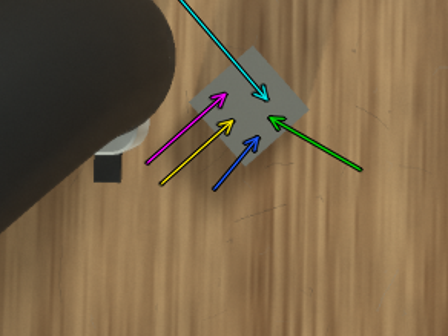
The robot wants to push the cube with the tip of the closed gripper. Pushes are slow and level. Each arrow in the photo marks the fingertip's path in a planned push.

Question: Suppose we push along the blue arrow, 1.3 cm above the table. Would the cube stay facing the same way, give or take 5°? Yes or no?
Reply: No
